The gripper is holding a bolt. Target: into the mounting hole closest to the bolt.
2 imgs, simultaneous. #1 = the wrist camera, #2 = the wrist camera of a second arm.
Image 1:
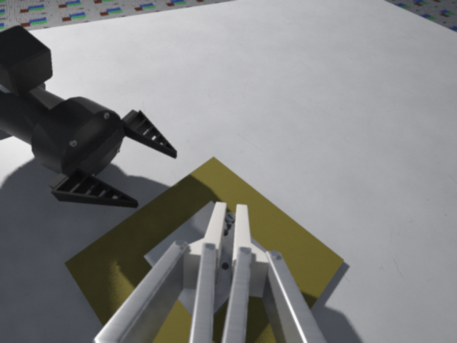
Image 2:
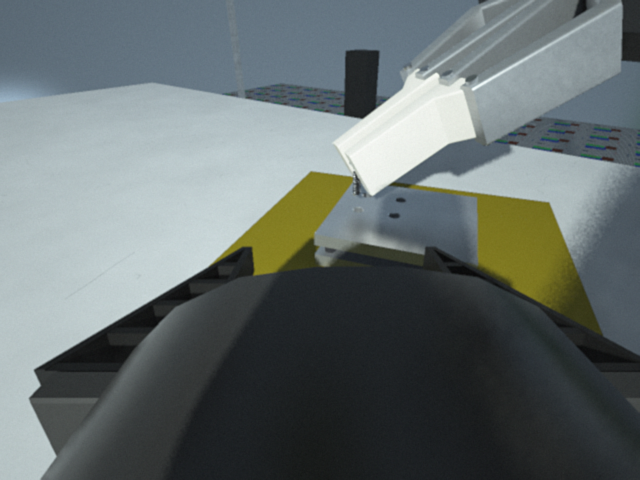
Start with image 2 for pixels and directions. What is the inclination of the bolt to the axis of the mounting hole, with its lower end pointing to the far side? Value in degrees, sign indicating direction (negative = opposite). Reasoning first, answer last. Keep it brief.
If it were straight, the bolt would be seen about 65° from end-on
It's seen about 67° from end-on
Its tail end leans 67 - 65 = 2° to the far side, so its lower end points to the near side
Answer: -2

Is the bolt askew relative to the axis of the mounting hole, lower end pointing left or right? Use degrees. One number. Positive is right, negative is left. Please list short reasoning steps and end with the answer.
Lower end at (356, 194)
10 mm back along its center line: (357, 174)
If it were straight, that would be at (357, 174)
The difference has a component of 0.4 px left
At about 2.14 px/mm, that's 0.4 / 2.14 = 0.2 mm
Its tail end leans asin(0.2 / 10) = 1° that way, so its lower end points right
Answer: +1

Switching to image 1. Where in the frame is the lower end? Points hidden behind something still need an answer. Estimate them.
(228, 228)

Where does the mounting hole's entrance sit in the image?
(225, 232)

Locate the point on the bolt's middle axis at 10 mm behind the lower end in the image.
(229, 222)

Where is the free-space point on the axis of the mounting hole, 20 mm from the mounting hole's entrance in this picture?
(226, 221)

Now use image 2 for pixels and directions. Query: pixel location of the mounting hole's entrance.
(358, 209)

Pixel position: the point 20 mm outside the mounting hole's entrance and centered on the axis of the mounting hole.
(360, 170)

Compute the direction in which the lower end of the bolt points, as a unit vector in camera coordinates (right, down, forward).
[0.02, 0.86, 0.50]

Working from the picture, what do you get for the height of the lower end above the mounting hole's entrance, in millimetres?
7.4

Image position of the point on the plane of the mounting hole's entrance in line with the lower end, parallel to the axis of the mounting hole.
(355, 207)

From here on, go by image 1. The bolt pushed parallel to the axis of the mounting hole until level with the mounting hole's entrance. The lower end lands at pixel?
(227, 232)
